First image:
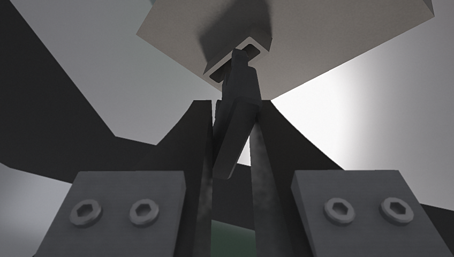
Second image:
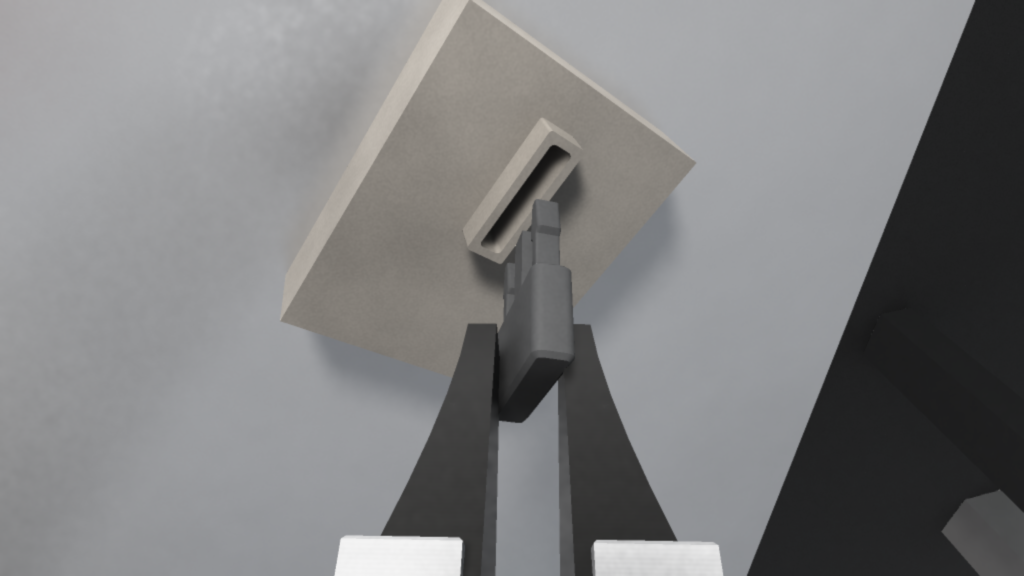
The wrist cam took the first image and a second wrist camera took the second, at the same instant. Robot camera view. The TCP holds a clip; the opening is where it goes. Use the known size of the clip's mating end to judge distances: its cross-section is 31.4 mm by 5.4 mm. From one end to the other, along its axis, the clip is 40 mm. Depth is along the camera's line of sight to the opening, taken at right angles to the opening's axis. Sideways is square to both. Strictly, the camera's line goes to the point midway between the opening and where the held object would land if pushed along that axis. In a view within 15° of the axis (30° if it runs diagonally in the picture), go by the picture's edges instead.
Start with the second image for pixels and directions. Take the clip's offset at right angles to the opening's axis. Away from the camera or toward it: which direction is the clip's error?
Away from the camera.
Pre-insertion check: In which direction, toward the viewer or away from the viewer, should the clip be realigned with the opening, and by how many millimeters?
Toward the viewer, 2.7 mm
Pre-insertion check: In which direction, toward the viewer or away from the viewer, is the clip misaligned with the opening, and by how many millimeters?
Away from the viewer, 2.7 mm
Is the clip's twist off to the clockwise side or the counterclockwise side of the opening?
counterclockwise
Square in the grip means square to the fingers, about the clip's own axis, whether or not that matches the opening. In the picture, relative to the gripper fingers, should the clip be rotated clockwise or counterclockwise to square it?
It should be rotated counterclockwise.
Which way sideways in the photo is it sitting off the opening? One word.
left
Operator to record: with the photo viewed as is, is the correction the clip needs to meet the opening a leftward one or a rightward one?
Rightward
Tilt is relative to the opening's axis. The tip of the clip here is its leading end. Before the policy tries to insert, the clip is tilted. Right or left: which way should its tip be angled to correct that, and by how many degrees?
Left, 20 degrees
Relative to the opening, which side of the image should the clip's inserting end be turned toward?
Left
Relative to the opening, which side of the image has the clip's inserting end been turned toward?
Right
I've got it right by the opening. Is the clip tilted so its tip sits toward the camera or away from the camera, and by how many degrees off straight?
Tip toward the camera, 13°
